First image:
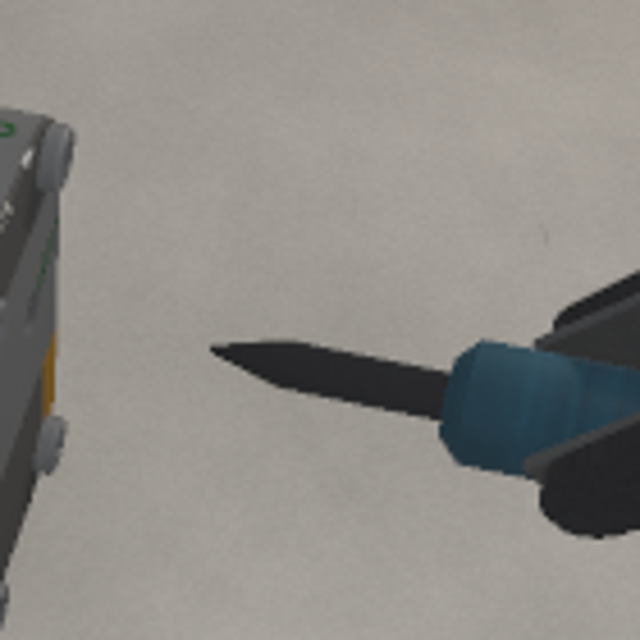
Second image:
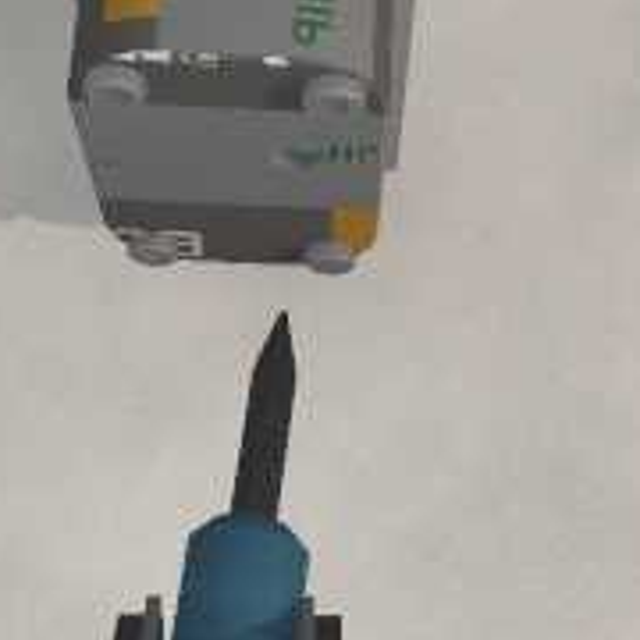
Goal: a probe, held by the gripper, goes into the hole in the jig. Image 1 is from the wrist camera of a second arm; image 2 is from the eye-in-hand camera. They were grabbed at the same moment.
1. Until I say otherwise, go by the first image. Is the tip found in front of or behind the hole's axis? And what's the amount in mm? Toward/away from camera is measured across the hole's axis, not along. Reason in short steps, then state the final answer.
The first image: tip at (211, 348), hole at (32, 310)
The second image: tip at (283, 311), hole at (292, 159)
Let g be the gap along the axis, d the offset away from the first image's camera, and s the offset downward in the first image
s ≈ 0.0 mm
In the first image it looks 16.8 mm out along the axis: 0.98 g + 0.17 d = 16.8
In the second image it looks 0.1 mm across the axis (right is positive): 0.67 d - 0.74 s = 0.1
Solving: g = 17.1 mm, d = 0.1 mm
So: Behind, 0.1 mm

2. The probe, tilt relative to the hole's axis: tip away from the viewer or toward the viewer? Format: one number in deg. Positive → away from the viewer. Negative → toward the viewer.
7

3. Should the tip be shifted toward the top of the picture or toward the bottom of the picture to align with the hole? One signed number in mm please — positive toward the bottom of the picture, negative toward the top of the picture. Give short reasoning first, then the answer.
Tip at (211, 348), hole at (32, 310)
Gap along the axis ≈ 17.1 mm
Pushed straight in, it lands at (32, 310)
Its miss has a component of 0.5 px toward the top of the picture
Scale that way ≈ 10.73 px/mm
Offset = 0.5 / 10.73 = 0.0 mm
So: 0.0

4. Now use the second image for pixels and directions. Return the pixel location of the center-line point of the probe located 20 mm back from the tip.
(255, 502)

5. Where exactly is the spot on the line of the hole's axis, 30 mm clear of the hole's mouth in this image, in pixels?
(275, 437)

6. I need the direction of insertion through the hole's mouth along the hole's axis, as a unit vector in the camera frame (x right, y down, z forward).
[0.06, -0.89, 0.45]

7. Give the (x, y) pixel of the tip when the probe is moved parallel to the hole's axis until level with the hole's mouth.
(293, 159)

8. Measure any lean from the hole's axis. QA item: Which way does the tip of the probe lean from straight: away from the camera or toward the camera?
The tip leans 5° away from the camera.

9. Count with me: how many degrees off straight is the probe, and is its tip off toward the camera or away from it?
5 degrees, away from the camera.
